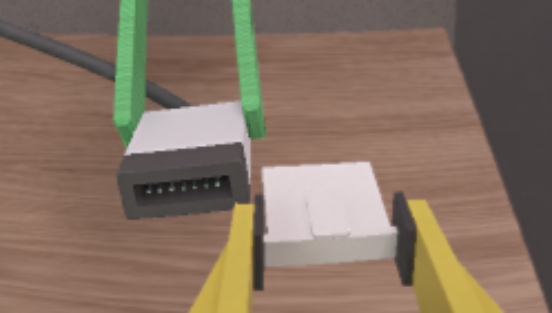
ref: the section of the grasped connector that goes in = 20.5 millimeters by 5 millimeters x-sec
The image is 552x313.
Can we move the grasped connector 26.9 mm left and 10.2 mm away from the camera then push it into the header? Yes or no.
No. Tilt the grasped connector's tail end 10° toward the camera, pivoting on its leading end. Turn it 7° counterclockwise, as seen from its tail end. Then make that move, and push it straight in.
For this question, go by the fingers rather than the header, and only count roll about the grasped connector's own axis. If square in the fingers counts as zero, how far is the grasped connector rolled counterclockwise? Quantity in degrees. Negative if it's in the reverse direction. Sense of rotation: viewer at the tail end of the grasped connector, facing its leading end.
1
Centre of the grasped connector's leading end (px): (316, 174)
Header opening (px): (182, 191)
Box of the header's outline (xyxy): [132, 175, 232, 206]
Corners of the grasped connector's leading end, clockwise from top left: (262, 166), (368, 160), (367, 181), (263, 187)
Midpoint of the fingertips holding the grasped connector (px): (328, 221)
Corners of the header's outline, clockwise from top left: (132, 184), (228, 175), (232, 197), (137, 206)
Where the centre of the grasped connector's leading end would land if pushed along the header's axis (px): (311, 151)
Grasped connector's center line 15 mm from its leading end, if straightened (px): (322, 208)
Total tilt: 10°
